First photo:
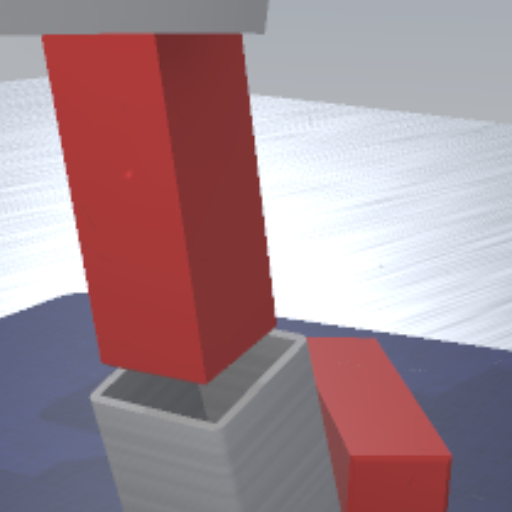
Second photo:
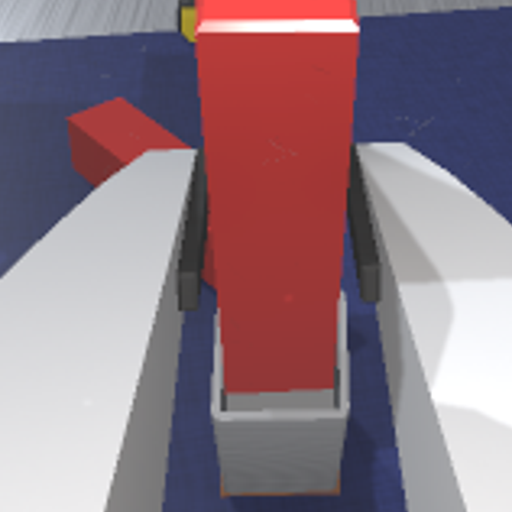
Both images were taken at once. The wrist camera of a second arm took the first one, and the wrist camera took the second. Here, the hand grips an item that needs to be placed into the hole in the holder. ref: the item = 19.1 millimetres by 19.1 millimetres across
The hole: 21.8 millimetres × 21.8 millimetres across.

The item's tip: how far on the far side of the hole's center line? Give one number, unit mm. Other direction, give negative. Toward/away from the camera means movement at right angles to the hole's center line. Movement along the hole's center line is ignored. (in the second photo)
-0.1
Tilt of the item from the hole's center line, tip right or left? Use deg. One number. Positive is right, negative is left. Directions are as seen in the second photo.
0.2
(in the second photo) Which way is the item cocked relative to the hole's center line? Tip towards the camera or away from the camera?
Towards
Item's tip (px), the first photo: [190, 349]
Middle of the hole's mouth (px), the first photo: [198, 368]
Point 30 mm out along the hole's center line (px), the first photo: [154, 191]
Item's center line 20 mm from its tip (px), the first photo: [171, 224]
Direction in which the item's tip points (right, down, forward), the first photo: [0.15, 0.82, 0.56]
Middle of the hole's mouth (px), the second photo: [281, 351]
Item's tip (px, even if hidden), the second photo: [278, 345]
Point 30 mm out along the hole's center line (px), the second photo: [281, 282]
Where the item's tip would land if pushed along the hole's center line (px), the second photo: [278, 352]
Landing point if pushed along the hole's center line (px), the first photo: [194, 367]
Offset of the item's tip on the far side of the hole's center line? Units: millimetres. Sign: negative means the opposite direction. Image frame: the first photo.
0.3
